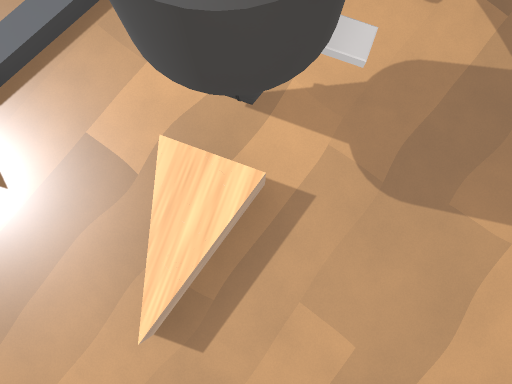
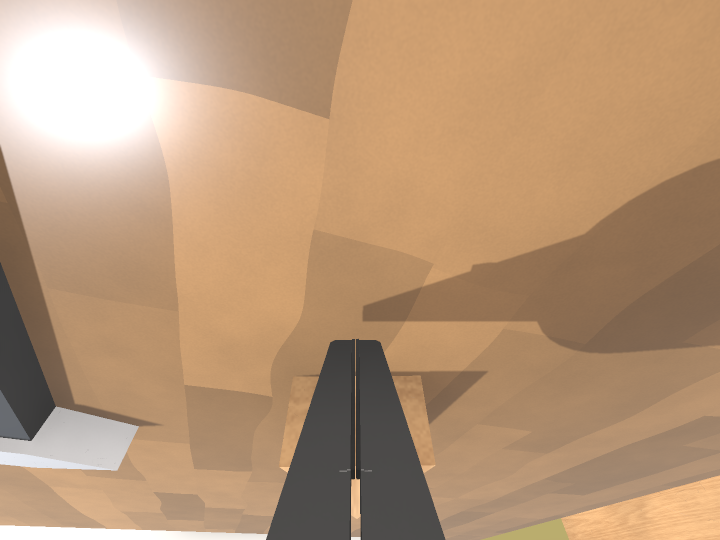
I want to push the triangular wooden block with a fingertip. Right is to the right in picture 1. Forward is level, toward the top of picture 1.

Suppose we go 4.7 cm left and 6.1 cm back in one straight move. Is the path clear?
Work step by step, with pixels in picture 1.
Path of the gripper's tip: (241, 94) to (152, 203)
Height above the table: 1.2 cm to 1.2 cm
After 3.6 cm, a finger hits the triangular wooden block at (192, 146).
Answer: No.
